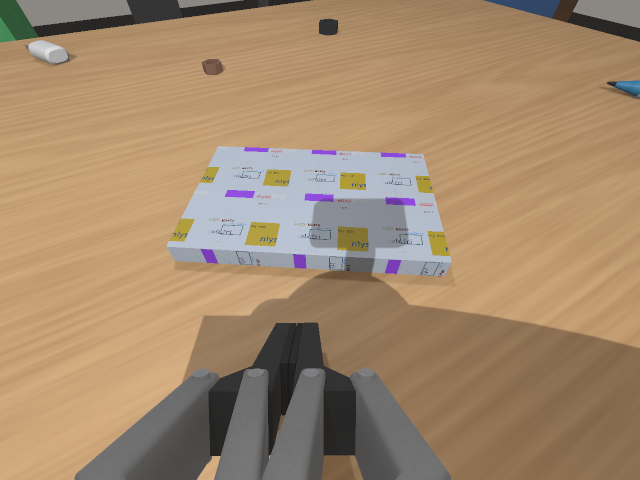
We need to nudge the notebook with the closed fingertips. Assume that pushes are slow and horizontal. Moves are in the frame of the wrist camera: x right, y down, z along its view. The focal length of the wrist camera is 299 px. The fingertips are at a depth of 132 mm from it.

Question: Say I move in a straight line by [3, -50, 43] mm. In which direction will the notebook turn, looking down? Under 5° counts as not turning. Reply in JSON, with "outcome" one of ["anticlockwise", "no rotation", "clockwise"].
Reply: {"outcome": "no rotation"}
